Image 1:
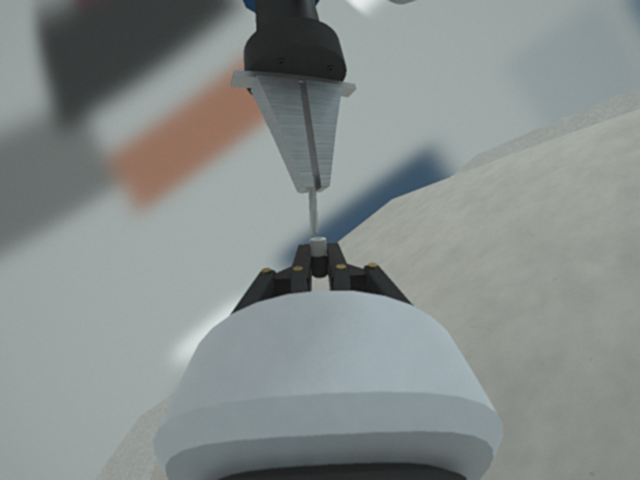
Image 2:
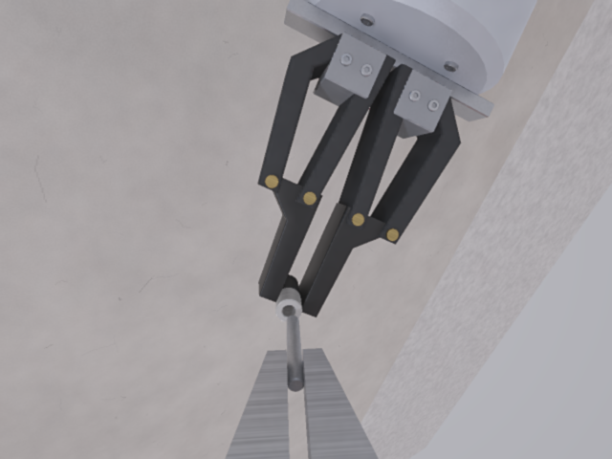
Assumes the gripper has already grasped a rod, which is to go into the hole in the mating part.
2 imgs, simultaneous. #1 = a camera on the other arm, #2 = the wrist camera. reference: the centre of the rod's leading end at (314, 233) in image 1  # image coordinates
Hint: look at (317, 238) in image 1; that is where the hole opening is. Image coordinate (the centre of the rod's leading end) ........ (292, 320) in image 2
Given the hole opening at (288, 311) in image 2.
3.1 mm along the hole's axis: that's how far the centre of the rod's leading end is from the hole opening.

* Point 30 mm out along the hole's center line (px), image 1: (314, 188)
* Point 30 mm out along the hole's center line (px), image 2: (292, 362)
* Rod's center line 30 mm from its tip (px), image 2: (295, 374)
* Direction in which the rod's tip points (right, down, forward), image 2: [-0.06, -0.30, 0.95]
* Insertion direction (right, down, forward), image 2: [-0.08, -0.30, 0.95]
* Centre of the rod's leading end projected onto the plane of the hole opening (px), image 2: (292, 316)
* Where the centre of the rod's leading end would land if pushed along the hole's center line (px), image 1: (314, 238)
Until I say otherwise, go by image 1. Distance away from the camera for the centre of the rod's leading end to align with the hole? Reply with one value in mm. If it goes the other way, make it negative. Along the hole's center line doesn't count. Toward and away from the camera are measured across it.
-1.3
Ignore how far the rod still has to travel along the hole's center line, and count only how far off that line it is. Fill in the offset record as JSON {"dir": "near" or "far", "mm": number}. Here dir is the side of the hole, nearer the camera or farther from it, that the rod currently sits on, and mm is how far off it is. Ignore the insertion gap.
{"dir": "far", "mm": 1.3}
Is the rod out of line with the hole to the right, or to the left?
left
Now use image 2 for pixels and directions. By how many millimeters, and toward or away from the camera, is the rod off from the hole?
2.1 mm away from the camera.
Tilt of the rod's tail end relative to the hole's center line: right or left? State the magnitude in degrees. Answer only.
Left, 1°
